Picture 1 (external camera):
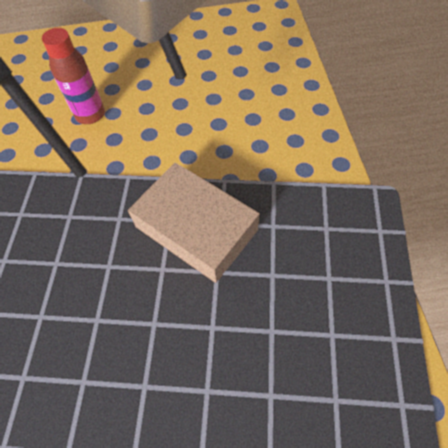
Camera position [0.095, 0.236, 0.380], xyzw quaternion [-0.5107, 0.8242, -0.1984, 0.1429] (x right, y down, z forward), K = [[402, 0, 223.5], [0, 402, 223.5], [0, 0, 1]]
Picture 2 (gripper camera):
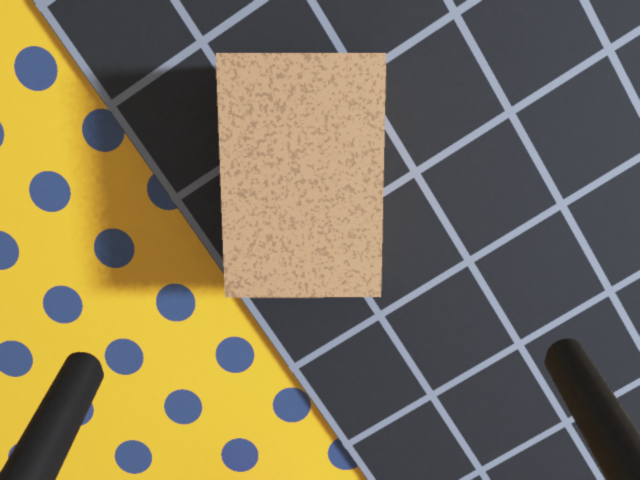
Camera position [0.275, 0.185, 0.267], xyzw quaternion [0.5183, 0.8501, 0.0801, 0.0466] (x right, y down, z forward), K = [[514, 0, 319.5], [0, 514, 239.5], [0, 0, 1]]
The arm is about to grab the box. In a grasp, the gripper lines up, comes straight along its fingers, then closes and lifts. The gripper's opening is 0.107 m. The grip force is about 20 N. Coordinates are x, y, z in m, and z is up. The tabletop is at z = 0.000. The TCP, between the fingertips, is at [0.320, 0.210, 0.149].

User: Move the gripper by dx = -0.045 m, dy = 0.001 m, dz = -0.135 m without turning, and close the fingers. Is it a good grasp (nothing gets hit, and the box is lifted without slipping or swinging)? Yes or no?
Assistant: No

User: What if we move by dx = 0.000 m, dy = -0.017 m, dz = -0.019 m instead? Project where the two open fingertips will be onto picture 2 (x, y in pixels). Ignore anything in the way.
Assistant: [74, 309] and [460, 298]
